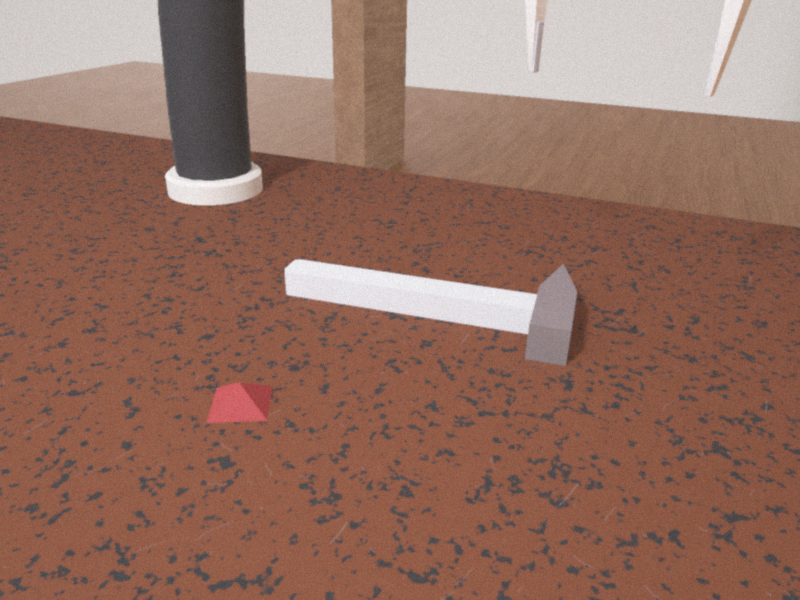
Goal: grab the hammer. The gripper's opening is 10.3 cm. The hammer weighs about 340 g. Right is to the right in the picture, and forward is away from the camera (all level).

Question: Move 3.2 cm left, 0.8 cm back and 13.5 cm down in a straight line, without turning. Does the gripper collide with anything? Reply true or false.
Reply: false
